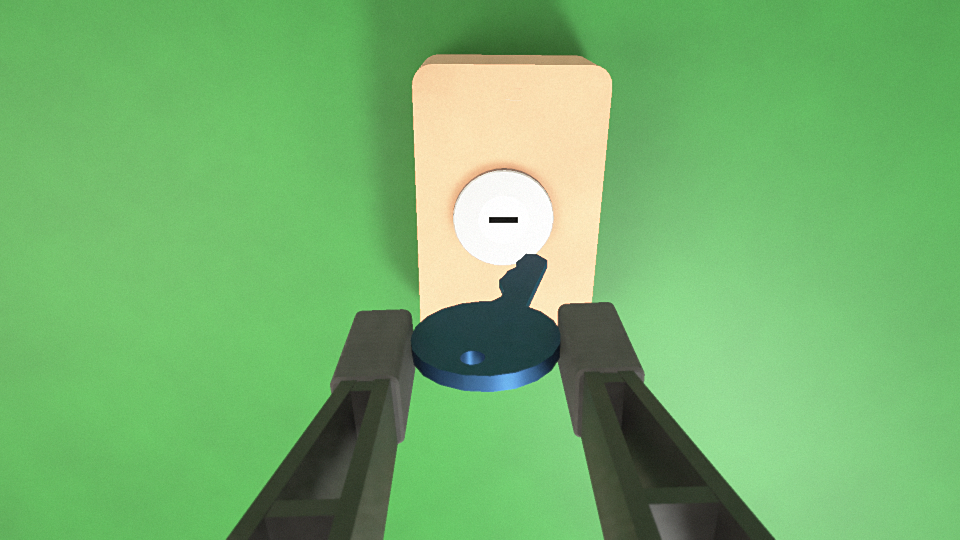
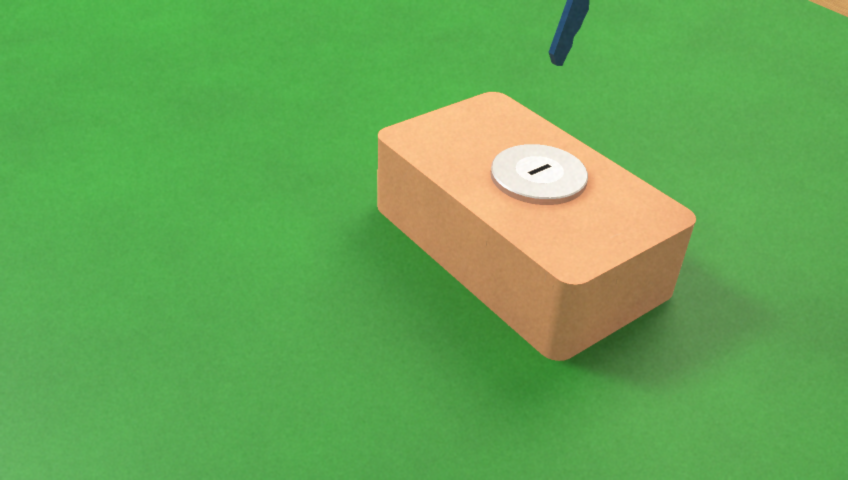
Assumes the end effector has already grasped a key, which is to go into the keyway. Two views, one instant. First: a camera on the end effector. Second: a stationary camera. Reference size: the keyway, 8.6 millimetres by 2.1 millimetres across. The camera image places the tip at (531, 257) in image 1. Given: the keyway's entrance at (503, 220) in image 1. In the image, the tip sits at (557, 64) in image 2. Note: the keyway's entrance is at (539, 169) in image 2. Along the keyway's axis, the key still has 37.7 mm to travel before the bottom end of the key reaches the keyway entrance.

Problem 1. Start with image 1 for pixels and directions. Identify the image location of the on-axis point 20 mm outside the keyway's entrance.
(507, 246)
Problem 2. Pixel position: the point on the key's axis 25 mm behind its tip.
(504, 306)
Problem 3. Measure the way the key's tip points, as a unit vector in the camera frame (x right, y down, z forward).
[0.28, -0.39, 0.88]
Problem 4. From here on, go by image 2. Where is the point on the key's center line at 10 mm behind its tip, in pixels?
(570, 28)
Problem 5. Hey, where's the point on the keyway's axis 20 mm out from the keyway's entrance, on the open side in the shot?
(548, 111)
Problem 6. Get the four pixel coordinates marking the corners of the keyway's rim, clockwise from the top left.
(526, 172), (547, 163), (552, 166), (531, 175)
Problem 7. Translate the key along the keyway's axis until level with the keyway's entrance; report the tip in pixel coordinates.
(538, 181)
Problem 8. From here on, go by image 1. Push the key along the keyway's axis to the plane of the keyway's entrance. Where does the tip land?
(519, 205)
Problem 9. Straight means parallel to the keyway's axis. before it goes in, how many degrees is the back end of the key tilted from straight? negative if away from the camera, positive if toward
+3.5°
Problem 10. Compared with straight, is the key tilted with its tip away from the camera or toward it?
It's tilted with its tip away from the camera.
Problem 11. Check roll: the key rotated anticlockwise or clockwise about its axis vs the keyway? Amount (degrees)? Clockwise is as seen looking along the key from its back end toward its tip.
anticlockwise, 2.5°
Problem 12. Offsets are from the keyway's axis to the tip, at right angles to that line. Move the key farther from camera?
Yes
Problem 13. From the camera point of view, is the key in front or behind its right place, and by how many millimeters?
In front, 3.5 mm
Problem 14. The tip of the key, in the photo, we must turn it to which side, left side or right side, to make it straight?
left
